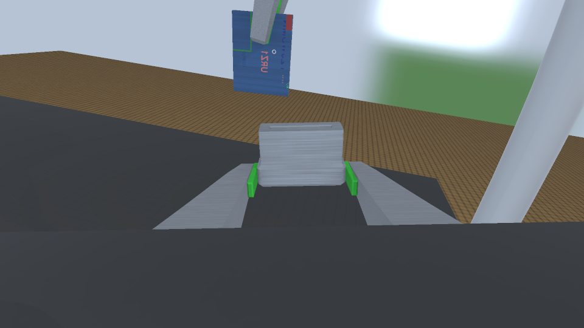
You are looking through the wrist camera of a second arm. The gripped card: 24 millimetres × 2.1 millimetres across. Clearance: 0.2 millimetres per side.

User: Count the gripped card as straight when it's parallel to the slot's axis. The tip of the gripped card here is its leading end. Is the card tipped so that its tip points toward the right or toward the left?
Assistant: Its tip points toward the left.
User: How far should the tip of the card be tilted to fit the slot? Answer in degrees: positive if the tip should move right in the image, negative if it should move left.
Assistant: +5°
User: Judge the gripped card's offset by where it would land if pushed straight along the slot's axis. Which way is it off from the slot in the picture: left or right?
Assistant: Left
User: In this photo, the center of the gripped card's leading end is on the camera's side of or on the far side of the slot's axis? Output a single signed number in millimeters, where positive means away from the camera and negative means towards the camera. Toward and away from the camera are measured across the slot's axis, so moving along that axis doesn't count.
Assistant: 18
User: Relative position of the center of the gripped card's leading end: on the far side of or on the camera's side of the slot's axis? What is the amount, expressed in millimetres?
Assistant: Far side, 18 mm
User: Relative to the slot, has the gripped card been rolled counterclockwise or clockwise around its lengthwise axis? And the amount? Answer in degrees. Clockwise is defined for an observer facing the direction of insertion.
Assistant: Clockwise, 9°
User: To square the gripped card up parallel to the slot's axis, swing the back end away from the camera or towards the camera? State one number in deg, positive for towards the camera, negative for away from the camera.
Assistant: -4
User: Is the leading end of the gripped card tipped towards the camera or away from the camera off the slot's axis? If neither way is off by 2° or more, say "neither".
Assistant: Away
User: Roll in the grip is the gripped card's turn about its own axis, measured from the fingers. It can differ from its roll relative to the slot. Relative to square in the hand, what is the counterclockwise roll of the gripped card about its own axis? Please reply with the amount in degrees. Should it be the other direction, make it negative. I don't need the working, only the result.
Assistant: 0
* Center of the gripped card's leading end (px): (261, 93)
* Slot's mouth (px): (300, 126)
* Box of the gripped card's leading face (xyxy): [233, 89, 288, 96]
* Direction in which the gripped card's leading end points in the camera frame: [-0.06, 0.88, 0.46]
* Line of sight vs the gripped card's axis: 74°
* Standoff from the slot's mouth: 10 mm
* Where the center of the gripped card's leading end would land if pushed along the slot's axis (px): (262, 115)
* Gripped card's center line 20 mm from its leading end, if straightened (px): (258, 44)
